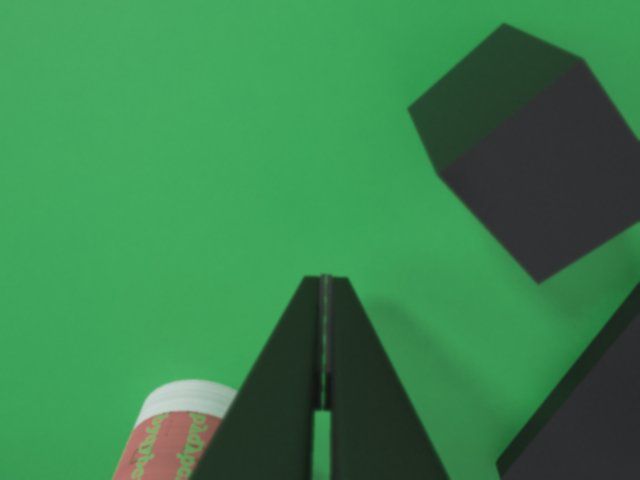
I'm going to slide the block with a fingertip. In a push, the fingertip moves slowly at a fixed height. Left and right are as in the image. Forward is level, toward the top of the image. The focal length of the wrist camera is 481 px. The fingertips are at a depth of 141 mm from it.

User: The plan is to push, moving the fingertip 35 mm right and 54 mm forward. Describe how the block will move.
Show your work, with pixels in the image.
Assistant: The push goes from (325, 292) to (475, 111).
In the image, it goes mostly up.
The center of mass is at (519, 145).
The push's line passes left of the center of mass.
Pushing up, left of the center of mass, turns it clockwise.
Answer: It slides, and turns clockwise by about 45° (seen from above).

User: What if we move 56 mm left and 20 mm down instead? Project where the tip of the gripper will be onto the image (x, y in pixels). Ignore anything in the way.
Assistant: (158, 252)

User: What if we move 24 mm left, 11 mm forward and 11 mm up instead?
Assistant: (232, 283)
